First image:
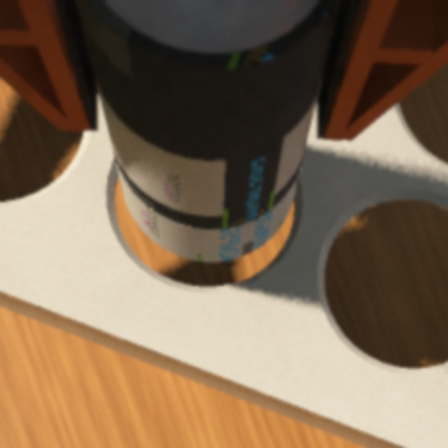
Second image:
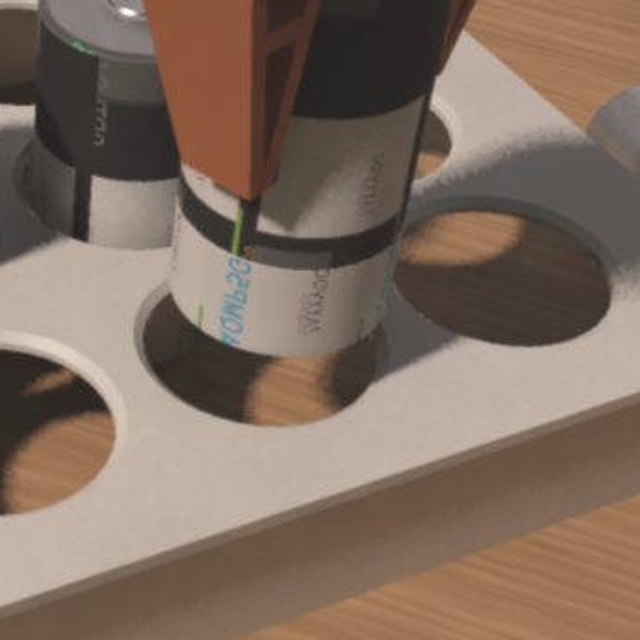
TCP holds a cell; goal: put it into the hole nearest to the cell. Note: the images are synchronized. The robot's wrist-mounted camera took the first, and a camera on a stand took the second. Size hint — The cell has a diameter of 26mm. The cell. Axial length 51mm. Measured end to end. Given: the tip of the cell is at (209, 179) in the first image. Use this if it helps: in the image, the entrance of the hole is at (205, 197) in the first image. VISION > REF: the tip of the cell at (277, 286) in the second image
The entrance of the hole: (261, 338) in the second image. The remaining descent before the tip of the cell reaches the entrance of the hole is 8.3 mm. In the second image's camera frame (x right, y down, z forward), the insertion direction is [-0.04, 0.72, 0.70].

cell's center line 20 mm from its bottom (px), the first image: (208, 108)
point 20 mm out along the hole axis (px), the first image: (204, 135)
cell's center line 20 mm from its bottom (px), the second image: (299, 146)
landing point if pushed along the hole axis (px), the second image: (269, 339)
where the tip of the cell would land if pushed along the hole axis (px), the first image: (209, 202)
